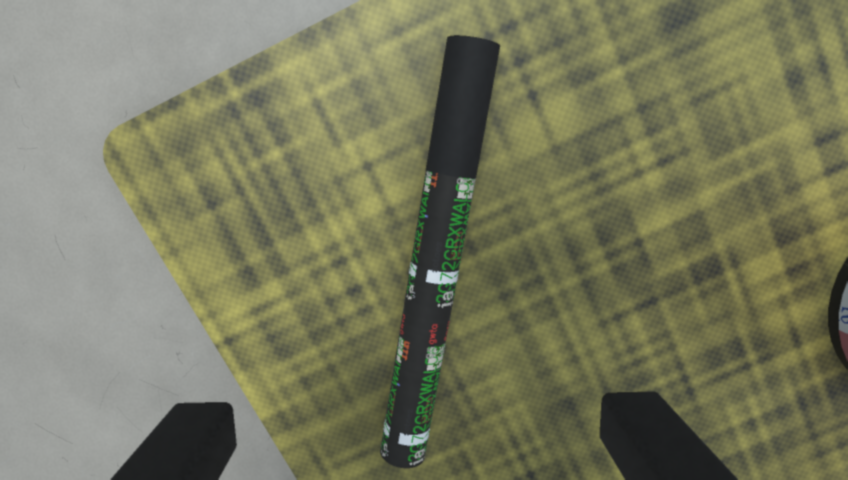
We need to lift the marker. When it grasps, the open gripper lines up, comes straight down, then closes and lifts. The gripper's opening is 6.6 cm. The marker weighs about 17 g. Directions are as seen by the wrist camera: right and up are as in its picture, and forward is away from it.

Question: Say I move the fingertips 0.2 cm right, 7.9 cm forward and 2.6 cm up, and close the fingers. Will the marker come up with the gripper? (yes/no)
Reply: yes

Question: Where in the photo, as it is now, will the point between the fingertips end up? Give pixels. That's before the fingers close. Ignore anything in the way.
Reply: (426, 259)
